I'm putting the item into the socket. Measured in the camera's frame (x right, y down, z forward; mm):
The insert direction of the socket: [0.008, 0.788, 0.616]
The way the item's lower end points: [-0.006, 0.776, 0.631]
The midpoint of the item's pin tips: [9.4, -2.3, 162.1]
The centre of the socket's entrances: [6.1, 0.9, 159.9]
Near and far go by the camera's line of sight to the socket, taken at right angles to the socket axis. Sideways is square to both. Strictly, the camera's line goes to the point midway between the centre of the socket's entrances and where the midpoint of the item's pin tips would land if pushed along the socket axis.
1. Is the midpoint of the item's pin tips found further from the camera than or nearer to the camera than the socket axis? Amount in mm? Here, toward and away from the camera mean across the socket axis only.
further, 3.8 mm

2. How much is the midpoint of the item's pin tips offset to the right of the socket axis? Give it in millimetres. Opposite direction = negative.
3.1

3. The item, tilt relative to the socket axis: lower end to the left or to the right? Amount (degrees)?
left, 1 degree

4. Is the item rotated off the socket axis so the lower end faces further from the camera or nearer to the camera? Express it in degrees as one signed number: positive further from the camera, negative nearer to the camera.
1
